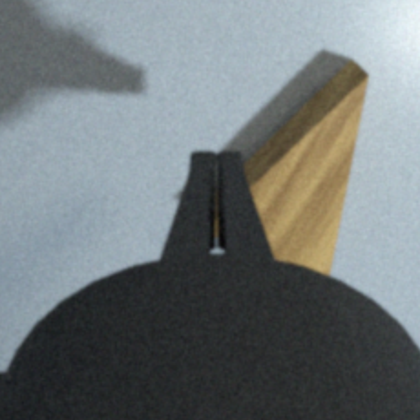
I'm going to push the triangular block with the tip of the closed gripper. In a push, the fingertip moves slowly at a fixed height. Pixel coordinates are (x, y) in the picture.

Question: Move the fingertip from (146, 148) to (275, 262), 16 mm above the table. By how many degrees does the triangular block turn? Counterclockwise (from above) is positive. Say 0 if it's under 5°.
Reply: 50
